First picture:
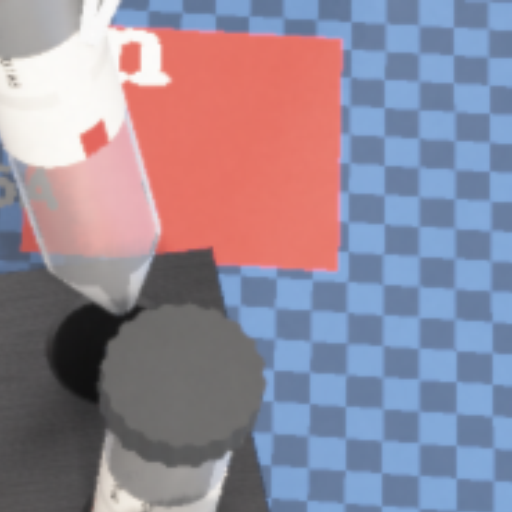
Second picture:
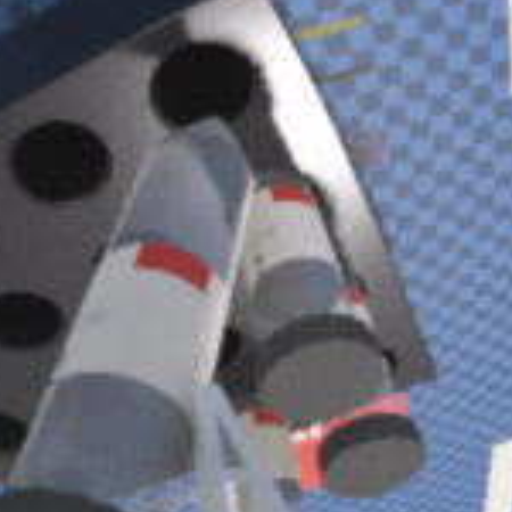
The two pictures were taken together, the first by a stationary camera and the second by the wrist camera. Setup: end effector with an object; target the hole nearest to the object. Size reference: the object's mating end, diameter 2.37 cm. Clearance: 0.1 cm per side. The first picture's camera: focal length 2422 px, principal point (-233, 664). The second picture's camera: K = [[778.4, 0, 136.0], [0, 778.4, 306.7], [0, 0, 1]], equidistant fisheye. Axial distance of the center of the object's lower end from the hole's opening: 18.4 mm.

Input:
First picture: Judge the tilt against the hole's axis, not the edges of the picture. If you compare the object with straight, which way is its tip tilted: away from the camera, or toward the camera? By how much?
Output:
Toward the camera, 3.7 degrees
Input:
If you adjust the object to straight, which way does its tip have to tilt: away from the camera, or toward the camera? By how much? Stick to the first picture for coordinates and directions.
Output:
Away from the camera, 3.7 degrees
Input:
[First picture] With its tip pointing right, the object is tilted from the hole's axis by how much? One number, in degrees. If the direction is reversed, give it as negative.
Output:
+16.4
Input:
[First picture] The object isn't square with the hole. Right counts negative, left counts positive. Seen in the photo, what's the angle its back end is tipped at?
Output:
16.4°
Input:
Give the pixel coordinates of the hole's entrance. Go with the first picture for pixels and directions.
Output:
(113, 348)
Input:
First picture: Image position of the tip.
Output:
(120, 302)
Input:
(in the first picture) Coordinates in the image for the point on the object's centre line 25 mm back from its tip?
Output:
(96, 226)
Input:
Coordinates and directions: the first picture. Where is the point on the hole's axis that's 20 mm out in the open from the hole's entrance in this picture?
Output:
(121, 298)
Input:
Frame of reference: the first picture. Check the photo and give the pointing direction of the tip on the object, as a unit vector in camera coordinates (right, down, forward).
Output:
[0.31, 0.47, 0.83]
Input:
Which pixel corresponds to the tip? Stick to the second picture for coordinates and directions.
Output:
(214, 128)
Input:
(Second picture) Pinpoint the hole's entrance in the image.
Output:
(204, 91)
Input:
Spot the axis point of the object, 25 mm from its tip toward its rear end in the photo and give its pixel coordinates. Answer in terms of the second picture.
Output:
(194, 188)
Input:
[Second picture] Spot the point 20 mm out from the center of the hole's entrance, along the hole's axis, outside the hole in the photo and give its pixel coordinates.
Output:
(215, 133)
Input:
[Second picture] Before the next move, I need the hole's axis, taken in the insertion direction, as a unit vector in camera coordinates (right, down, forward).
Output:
[-0.05, -0.70, 0.71]
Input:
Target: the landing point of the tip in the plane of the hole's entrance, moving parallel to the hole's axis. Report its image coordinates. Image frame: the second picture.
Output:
(204, 90)
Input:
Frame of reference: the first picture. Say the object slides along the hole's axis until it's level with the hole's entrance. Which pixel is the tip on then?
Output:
(113, 347)
